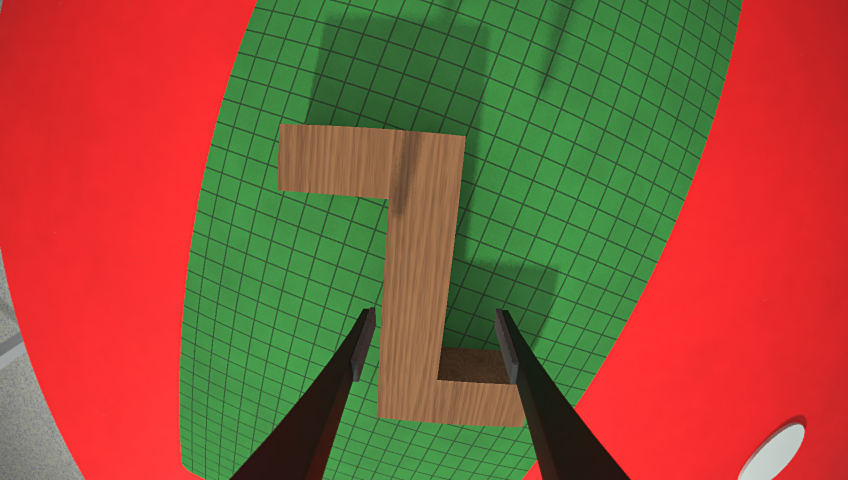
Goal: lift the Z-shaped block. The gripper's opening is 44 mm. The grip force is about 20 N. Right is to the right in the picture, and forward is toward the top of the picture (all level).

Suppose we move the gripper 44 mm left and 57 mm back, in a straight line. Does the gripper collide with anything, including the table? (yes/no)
no

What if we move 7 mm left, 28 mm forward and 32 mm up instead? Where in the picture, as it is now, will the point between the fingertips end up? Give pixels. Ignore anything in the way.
(411, 275)

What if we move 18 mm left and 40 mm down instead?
(397, 277)
